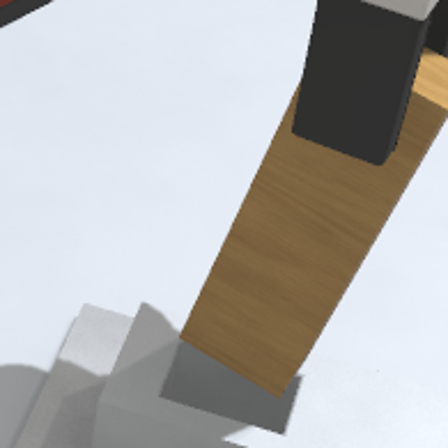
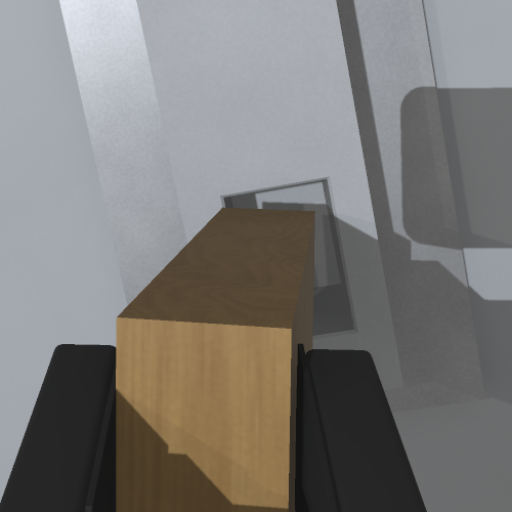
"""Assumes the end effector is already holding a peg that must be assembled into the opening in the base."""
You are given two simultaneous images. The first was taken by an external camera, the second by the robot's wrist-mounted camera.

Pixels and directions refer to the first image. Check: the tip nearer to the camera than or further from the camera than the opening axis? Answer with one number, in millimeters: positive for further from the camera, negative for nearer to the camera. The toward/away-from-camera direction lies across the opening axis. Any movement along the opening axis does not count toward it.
5.6
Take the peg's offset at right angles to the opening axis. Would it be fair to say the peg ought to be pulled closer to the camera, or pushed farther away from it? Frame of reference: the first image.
pulled
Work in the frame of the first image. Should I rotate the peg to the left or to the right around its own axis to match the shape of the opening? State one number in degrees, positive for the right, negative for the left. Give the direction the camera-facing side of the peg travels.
11
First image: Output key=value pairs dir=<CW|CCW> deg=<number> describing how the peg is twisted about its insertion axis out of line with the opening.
dir=CW deg=11
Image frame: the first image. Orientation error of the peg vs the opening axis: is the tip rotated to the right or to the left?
left
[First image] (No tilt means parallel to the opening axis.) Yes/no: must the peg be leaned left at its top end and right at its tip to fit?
yes
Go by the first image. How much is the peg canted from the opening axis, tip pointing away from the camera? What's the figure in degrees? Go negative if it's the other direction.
-4
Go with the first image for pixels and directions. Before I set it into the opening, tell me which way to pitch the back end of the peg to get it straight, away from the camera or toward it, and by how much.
Toward the camera by 4°
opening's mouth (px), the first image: x=231, y=385
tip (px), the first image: x=242, y=348
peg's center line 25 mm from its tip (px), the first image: x=275, y=287
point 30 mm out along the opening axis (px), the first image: x=250, y=313
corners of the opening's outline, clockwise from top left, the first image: x=182, y=339, x=301, y=375, x=283, y=433, x=159, y=395
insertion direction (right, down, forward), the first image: [-0.07, 0.63, 0.77]
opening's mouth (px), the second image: x=289, y=264
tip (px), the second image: x=267, y=283
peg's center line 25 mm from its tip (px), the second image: x=257, y=310
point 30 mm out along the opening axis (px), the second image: x=297, y=314
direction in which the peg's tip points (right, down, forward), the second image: [0.21, -0.04, 0.98]
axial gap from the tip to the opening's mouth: 10.3 mm
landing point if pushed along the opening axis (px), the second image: x=265, y=268
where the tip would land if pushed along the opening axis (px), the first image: x=236, y=372
